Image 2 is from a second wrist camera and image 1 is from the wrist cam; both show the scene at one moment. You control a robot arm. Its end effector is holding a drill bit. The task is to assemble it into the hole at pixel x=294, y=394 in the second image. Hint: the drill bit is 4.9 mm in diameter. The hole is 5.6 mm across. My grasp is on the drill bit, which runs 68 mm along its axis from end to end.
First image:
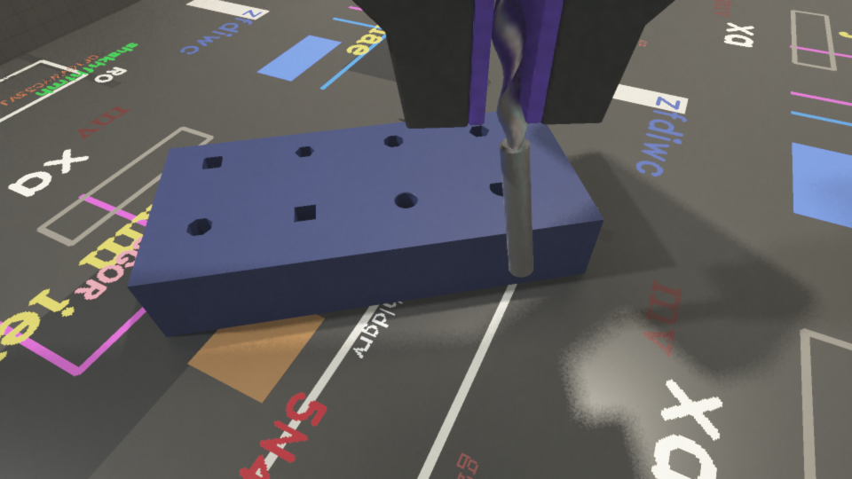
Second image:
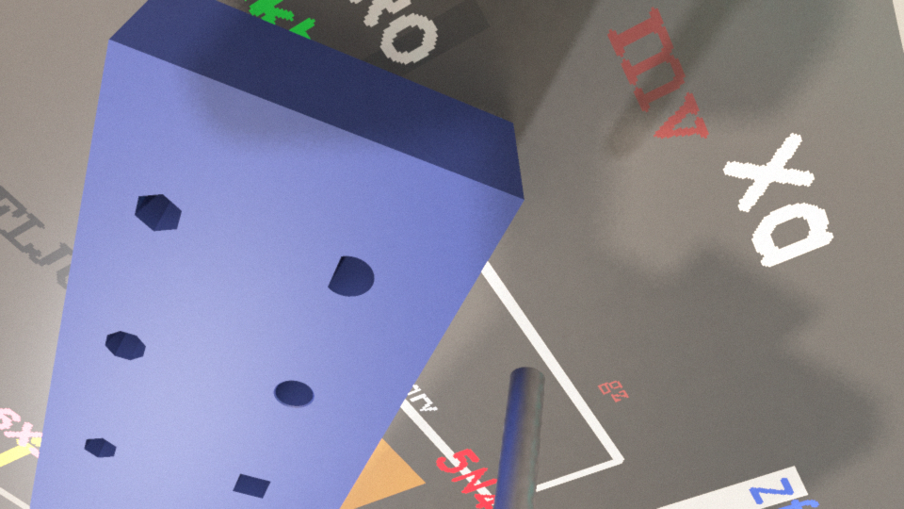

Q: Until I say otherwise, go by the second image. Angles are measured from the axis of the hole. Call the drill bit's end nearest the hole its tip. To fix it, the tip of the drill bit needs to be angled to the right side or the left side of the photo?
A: It needs to be angled to the left side.
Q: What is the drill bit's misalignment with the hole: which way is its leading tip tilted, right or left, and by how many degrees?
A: Right, 9 degrees
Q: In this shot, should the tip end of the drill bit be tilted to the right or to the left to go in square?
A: It should be tilted to the left.
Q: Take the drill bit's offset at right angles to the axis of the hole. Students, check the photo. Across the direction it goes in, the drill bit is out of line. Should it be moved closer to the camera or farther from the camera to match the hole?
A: Farther
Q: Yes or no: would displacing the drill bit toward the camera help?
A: No
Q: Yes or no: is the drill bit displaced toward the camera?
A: Yes
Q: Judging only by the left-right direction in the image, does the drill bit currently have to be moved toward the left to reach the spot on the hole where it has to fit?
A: Yes
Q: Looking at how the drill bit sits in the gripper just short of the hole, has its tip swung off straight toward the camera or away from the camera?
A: Its tip has swung 5° toward the camera.
